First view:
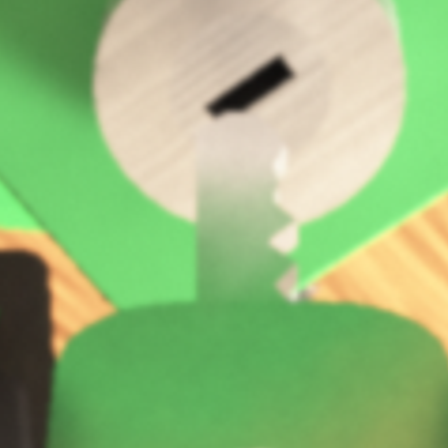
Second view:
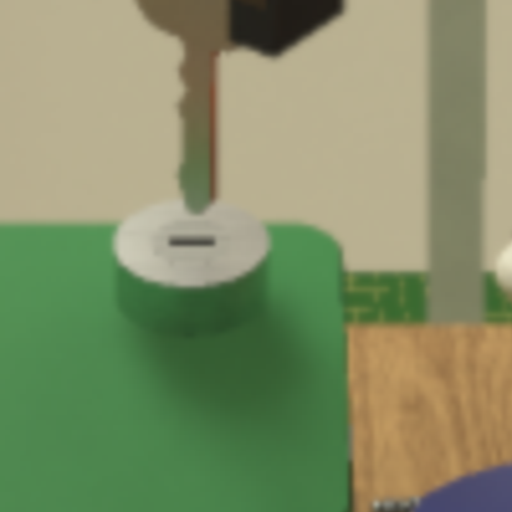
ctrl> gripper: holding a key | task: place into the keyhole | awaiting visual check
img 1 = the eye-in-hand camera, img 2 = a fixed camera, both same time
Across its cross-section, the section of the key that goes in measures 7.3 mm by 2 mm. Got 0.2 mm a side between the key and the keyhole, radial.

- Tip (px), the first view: [242, 123]
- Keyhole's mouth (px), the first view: [249, 90]
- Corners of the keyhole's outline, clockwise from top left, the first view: [202, 106], [279, 52], [297, 75], [220, 128]
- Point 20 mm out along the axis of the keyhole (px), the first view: [248, 195]
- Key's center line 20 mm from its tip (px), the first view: [247, 244]
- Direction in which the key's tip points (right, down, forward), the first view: [-0.02, -0.56, 0.83]
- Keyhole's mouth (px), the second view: [191, 241]
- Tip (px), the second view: [196, 211]
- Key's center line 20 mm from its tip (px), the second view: [196, 99]
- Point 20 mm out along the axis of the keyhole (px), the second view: [191, 133]
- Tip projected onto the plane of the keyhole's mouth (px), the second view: [196, 241]
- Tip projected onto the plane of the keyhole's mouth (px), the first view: [243, 96]
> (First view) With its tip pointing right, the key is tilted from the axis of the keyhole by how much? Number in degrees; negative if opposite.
-1
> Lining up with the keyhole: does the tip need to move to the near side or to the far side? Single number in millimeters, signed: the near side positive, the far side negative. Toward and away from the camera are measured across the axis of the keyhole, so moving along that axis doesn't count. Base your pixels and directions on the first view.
0.5
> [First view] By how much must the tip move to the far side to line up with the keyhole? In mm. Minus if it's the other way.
-0.5
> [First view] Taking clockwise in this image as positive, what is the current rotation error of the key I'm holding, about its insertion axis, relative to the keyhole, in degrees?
+36°
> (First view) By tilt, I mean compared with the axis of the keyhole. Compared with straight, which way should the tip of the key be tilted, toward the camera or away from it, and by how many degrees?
Away from the camera, 2°
